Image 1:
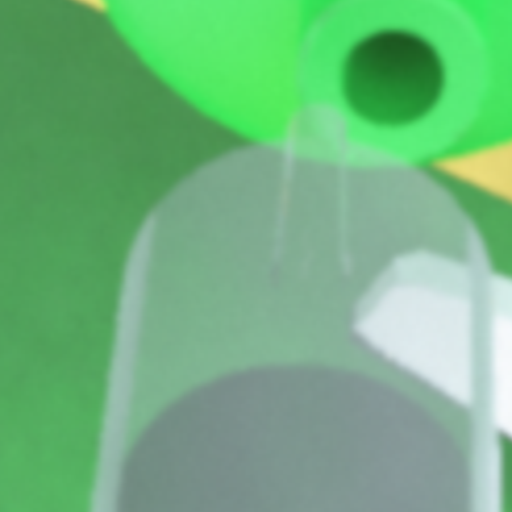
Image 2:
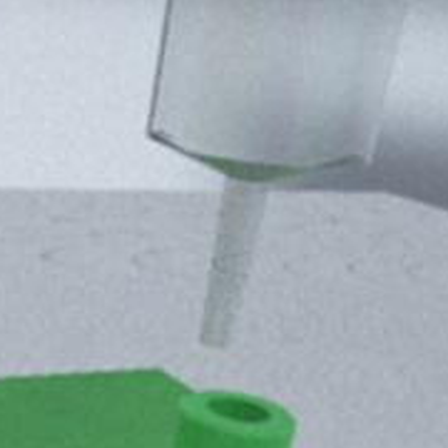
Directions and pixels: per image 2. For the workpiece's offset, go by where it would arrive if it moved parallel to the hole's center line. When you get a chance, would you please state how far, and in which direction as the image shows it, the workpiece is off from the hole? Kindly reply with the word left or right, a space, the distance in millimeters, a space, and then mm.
left 3.8 mm
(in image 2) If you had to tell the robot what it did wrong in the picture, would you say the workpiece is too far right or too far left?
I'd say it's too far left.
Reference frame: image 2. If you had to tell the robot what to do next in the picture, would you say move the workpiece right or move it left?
I'd say move it right.
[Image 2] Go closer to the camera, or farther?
Closer.
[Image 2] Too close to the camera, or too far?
Too far.
